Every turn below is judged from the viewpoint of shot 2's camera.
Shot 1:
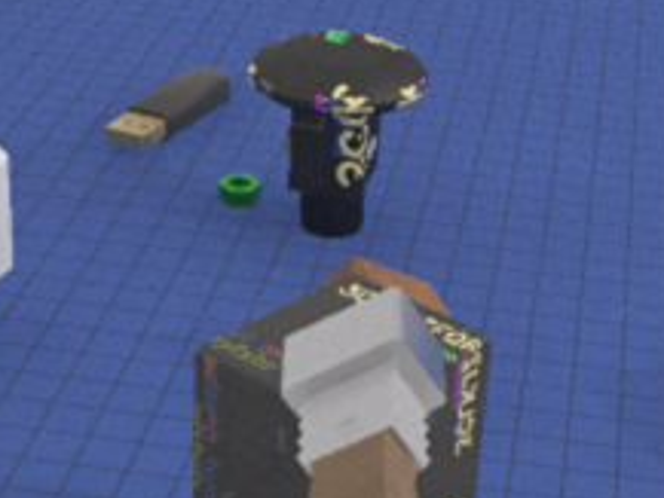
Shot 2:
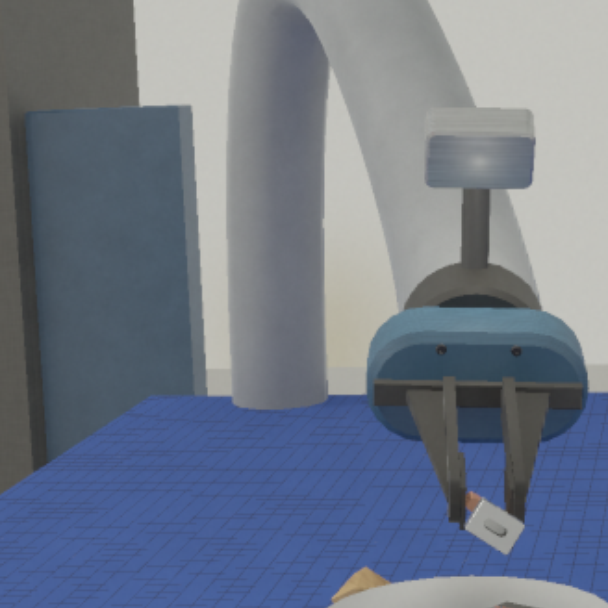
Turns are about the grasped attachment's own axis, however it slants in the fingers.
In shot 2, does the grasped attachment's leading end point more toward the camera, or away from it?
toward
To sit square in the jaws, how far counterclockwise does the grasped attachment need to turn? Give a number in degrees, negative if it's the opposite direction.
30.8
